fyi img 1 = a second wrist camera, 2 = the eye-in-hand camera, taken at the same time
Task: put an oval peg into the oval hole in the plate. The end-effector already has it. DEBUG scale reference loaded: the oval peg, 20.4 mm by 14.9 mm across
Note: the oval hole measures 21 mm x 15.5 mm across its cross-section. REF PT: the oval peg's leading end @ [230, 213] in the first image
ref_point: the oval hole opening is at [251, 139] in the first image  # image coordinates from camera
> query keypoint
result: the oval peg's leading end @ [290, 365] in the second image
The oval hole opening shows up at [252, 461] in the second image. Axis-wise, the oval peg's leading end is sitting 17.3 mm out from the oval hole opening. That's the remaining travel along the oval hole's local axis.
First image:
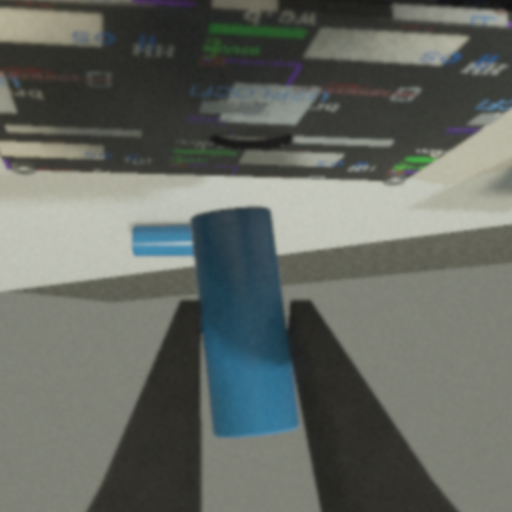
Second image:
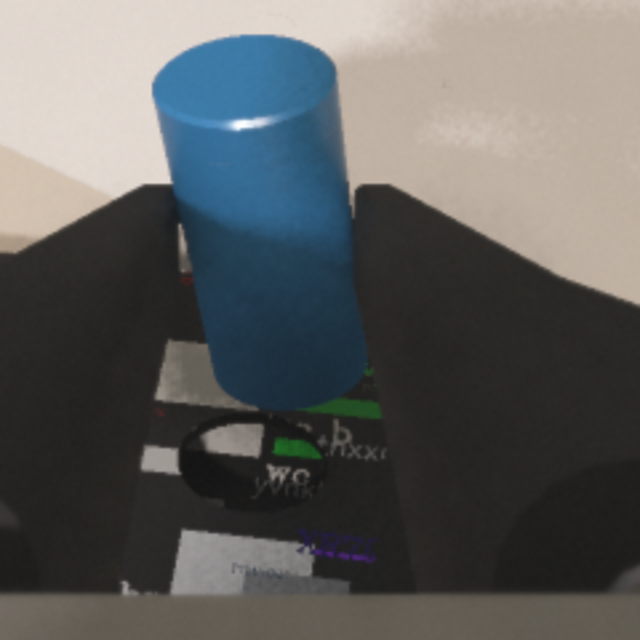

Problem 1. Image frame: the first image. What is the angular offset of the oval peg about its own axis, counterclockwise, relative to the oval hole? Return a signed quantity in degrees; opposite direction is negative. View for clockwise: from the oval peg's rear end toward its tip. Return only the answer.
7
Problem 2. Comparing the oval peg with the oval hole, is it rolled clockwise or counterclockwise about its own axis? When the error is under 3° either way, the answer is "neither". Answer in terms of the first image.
Counterclockwise
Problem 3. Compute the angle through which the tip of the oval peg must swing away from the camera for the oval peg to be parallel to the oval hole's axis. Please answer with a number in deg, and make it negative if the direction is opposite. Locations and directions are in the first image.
3
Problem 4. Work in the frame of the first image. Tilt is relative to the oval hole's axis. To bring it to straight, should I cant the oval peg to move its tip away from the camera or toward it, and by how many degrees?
Tip away from the camera, 3°
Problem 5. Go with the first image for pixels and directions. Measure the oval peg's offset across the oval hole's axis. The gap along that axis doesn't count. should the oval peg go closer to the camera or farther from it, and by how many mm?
closer to the camera, 3.6 mm
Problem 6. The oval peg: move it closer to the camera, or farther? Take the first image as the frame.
Closer
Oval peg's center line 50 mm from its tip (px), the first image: [255, 421]
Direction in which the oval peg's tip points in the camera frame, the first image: [-0.11, -0.98, 0.15]
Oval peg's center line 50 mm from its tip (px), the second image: [245, 92]
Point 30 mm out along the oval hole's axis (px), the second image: [248, 334]
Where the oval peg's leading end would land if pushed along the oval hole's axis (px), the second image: [290, 436]
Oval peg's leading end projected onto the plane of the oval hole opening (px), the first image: [229, 145]
